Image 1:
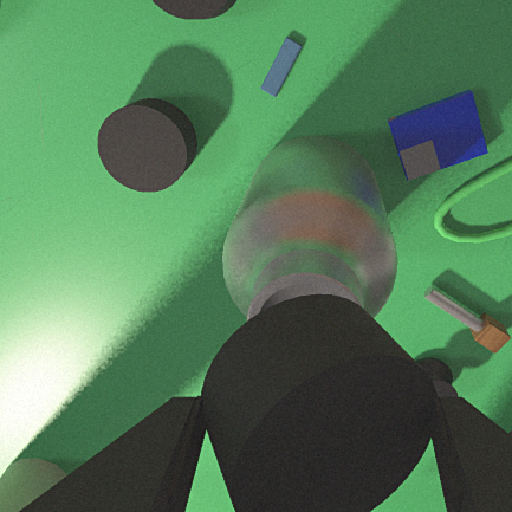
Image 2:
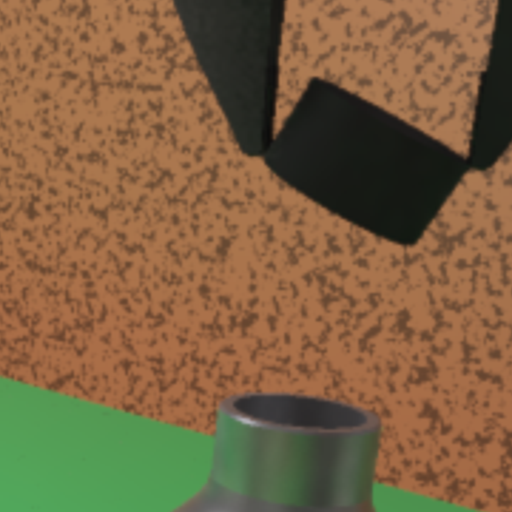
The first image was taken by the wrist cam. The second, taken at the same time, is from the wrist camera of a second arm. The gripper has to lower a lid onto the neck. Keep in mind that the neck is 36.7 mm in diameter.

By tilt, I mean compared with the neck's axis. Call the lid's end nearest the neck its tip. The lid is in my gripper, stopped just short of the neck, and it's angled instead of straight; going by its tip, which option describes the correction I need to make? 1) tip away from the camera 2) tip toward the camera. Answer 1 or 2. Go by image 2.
2
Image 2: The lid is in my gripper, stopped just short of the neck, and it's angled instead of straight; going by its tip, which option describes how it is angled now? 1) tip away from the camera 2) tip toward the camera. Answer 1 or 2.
1
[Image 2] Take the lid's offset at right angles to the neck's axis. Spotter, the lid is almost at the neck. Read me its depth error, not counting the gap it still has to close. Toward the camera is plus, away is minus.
-18 mm
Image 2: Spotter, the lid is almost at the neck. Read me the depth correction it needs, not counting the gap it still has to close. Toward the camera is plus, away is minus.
+18 mm
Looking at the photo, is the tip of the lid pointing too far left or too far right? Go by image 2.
It's pointing too far left.
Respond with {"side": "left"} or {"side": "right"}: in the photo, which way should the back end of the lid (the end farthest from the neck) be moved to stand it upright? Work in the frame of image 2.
{"side": "left"}
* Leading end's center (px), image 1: (297, 378)
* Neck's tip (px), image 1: (306, 326)
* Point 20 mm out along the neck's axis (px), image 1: (303, 367)
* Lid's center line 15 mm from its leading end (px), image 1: (328, 428)
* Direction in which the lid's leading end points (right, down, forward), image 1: [-0.44, -0.39, 0.81]
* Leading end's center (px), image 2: (337, 201)
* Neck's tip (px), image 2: (299, 410)
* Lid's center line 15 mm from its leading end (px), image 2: (375, 144)
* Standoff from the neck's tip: 47 mm
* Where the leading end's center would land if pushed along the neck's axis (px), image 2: (311, 395)
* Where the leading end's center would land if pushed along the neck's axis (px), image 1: (306, 273)
